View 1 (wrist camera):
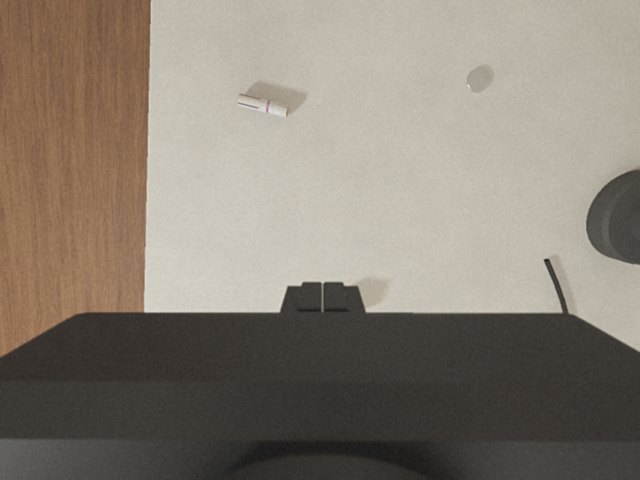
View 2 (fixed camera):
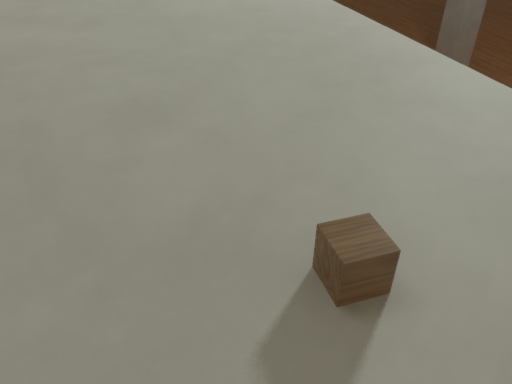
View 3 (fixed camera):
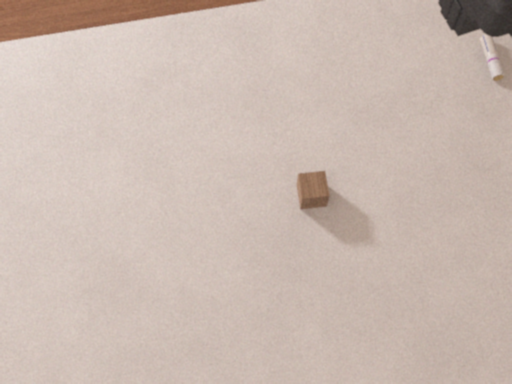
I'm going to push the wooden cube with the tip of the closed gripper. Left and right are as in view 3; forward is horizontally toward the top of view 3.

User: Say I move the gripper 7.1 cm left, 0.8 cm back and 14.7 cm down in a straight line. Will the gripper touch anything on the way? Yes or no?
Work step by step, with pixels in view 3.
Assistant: Path of the gripper's tip: [458, 16] to [325, 137]
Height above the table: 17.8 cm to 3.2 cm
Nothing is in the way.
Answer: No
